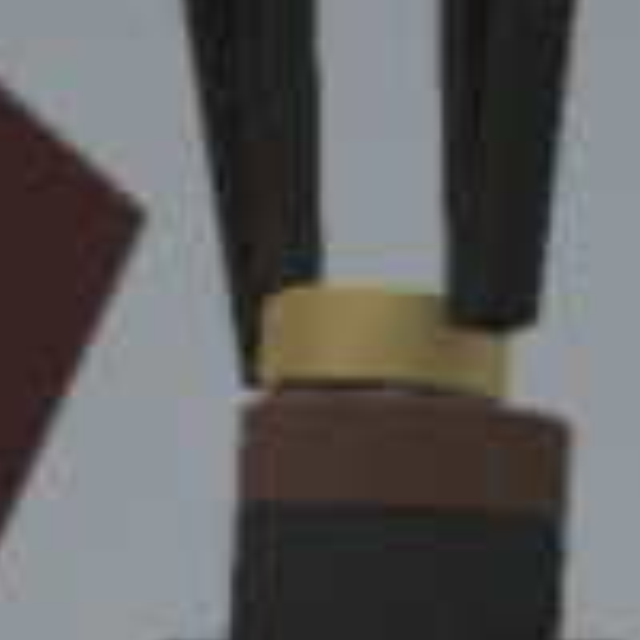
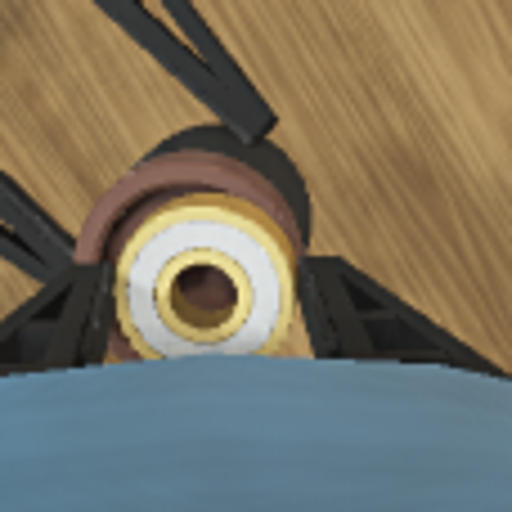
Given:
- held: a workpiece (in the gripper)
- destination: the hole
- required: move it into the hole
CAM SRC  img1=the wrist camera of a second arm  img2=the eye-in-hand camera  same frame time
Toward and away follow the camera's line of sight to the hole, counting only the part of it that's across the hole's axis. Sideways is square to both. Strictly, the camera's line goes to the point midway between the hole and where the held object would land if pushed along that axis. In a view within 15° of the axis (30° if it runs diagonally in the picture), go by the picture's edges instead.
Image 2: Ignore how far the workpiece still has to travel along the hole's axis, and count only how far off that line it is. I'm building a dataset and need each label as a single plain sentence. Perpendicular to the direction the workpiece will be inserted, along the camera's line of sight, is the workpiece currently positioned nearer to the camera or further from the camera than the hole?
It is positioned nearer to the camera.
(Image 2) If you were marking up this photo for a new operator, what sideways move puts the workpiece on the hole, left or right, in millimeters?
Left, 2.8 mm
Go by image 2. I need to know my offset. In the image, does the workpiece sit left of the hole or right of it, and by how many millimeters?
Right of it, 2.8 mm
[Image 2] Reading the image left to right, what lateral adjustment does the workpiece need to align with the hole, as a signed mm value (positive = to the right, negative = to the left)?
-2.8 mm
